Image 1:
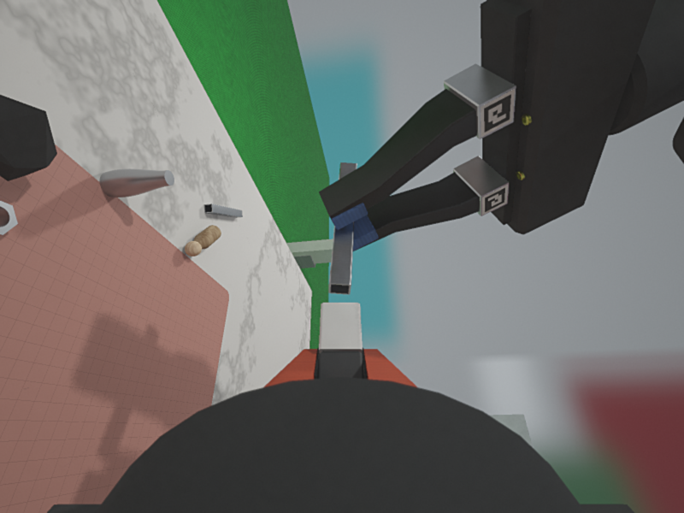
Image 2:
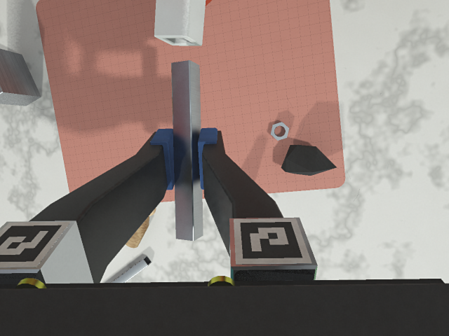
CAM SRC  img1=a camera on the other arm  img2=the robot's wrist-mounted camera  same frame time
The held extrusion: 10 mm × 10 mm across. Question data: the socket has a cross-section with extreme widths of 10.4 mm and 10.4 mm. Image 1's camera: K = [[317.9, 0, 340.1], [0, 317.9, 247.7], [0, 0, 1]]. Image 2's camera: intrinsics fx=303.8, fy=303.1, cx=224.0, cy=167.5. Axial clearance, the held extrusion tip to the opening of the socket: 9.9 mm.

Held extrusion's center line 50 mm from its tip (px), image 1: (345, 207)
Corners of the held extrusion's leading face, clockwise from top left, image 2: (170, 62), (189, 60), (200, 65), (181, 68)
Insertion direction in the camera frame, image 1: [0.00, 0.73, -0.69]
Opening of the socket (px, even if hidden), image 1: (340, 312)
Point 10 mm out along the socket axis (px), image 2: (177, 64)
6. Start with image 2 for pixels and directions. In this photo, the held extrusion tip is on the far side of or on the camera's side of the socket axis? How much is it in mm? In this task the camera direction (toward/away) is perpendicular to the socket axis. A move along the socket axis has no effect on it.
Camera's side, 1.7 mm
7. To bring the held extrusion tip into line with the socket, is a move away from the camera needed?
Yes
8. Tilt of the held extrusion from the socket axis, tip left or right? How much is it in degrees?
Left, 5 degrees
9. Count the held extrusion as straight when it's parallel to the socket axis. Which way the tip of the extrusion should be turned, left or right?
It should be turned to the right.
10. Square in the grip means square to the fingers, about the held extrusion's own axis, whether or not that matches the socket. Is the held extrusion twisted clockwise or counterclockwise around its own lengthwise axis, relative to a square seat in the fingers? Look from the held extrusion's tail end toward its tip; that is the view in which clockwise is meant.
Counterclockwise
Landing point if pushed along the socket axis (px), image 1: (339, 307)
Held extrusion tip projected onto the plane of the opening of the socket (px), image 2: (187, 41)
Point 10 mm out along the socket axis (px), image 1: (340, 294)
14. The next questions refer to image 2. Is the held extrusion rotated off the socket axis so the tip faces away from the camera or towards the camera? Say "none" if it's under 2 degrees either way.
Away
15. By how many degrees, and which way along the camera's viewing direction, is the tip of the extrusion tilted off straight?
7° away from the camera
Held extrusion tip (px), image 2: (185, 64)
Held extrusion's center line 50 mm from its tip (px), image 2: (188, 171)
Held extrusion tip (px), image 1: (339, 289)
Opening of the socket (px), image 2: (178, 41)
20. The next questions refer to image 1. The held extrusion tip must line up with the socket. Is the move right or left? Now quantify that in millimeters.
Right, 0.4 mm
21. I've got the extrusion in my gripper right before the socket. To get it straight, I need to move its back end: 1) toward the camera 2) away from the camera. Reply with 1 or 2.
2
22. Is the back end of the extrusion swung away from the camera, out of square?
No
